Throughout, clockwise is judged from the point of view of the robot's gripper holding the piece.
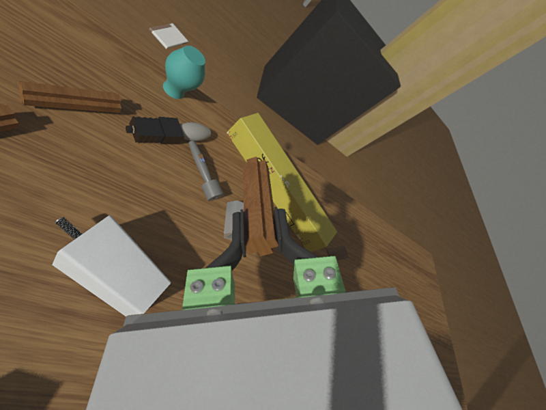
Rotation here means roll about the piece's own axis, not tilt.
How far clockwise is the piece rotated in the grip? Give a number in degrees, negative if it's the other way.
-16.5

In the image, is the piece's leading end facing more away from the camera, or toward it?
Away
